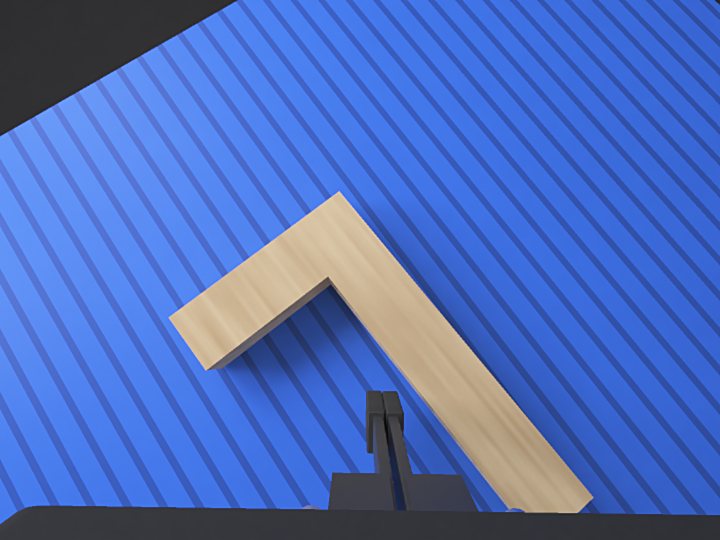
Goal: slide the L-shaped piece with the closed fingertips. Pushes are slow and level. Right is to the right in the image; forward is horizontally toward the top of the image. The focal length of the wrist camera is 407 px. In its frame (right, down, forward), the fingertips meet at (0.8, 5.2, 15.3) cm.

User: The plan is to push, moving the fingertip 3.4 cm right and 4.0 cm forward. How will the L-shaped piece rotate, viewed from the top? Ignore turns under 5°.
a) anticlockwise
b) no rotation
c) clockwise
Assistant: a
